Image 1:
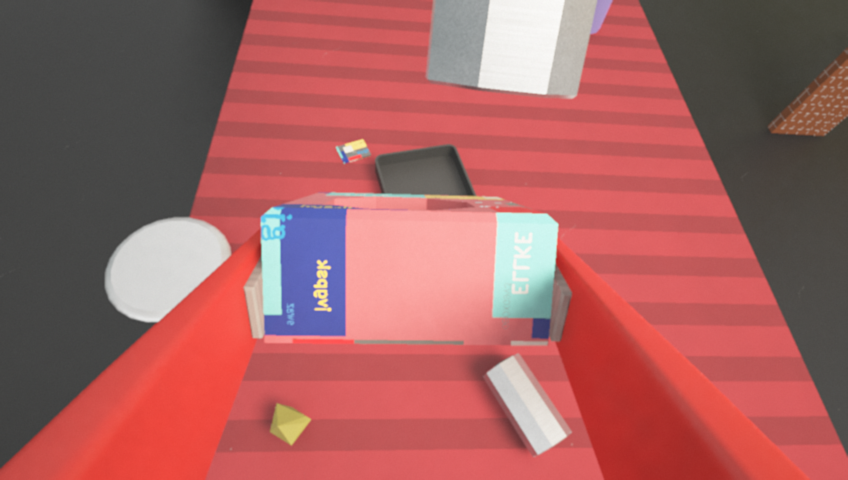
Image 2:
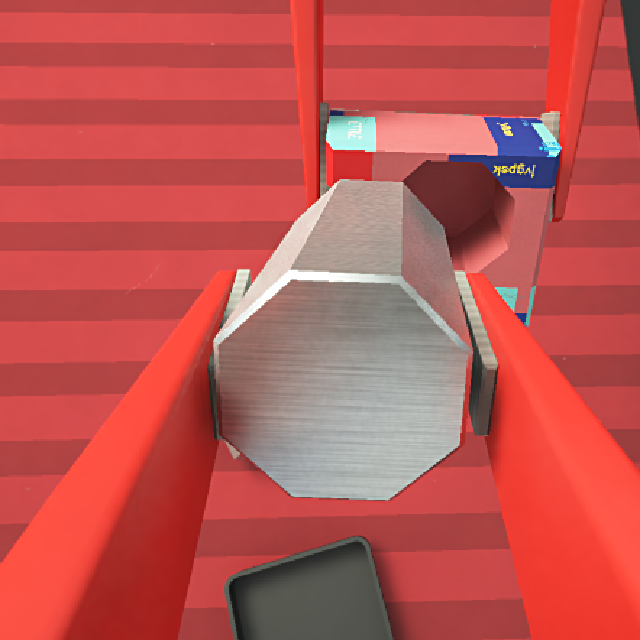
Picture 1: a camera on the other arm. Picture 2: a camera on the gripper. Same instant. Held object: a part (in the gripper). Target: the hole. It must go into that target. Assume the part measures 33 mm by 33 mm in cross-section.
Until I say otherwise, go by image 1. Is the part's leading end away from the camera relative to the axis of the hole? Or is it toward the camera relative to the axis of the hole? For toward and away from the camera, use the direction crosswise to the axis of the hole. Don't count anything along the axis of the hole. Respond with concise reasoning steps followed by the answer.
Image 1: tip at x=496, y=89, hole at x=401, y=202
Image 2: tip at x=369, y=251, hole at x=447, y=223
Let g be the gap along the axis, d the offset away from image 1's camera, and s the offset to the right in image 1
s ≈ 22.0 mm
In image 1 it looks 26.8 mm out along the axis: 1.0 g + 0.08 d - 0.01 s = 26.8
In image 2 it looks 1.8 mm out along the axis: 0.45 g + 0.82 d - 0.35 s = 1.8
Solving: g = 27.3 mm, d = -3.4 mm
Final answer: Toward

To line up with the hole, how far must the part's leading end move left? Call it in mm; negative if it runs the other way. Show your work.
Tip at x=496, y=89, hole at x=401, y=202
Gap along the axis ≈ 27.4 mm
Pushed straight in, it lands at x=490, y=206
Its miss has a component of 89.4 px right
Scale that way ≈ 4.06 px/mm
Offset = 89.4 / 4.06 = 22.0 mm
Final answer: +22.0

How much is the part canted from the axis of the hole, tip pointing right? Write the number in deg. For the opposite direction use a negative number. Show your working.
Tip at x=496, y=89
10 mm back along its center line: x=504, y=42
If it were straight, that would be at x=499, y=43
The difference has a component of 3.7 px right
At about 4.45 px/mm, that's 3.7 / 4.45 = 0.8 mm
Its tail end leans asin(0.8 / 10) = 5° that way, so its tip points left
Final answer: -5

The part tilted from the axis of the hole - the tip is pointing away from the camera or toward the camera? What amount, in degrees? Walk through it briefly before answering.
Tip at x=496, y=89
10 mm back along its center line: x=504, y=42
If it were straight, that would be at x=499, y=43
The difference has a component of 2.7 px toward the camera
At about 1.3 px/mm, that's 2.7 / 1.3 = 2.1 mm
Its tail end leans asin(2.1 / 10) = 12° that way, so its tip points away from the camera
Final answer: Away, 12 deg
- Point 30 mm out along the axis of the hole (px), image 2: x=461, y=279
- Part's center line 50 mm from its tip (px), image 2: x=353, y=337
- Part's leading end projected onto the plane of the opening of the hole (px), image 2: x=368, y=202
